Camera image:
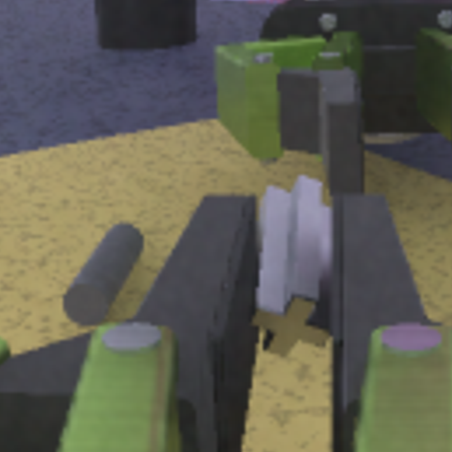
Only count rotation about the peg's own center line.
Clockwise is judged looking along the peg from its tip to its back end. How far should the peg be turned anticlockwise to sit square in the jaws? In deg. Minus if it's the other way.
-24
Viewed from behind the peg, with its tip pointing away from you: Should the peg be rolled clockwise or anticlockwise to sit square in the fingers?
Anticlockwise
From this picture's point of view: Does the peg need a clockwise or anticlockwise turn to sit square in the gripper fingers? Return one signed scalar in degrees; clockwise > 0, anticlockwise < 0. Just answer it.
-24
